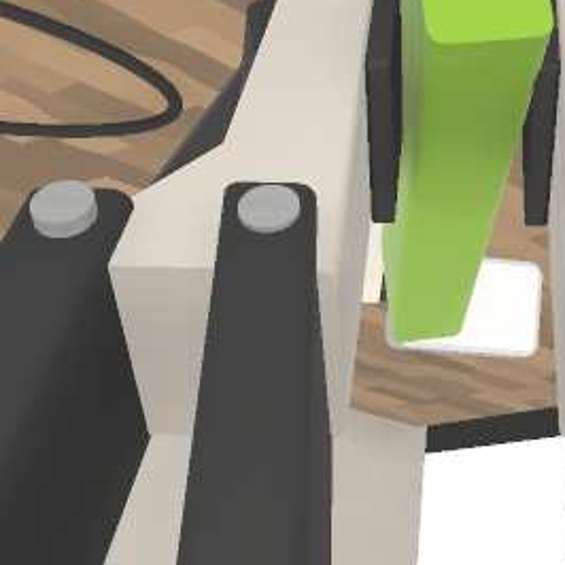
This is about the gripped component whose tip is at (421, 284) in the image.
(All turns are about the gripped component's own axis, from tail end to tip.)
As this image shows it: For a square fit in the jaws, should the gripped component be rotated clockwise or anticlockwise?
Clockwise
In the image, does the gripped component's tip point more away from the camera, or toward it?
Away
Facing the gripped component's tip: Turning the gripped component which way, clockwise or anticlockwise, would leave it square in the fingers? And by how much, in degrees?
9° anticlockwise
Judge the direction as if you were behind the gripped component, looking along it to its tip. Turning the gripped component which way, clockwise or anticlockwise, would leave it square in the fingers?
Clockwise
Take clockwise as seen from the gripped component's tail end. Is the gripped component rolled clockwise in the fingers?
No
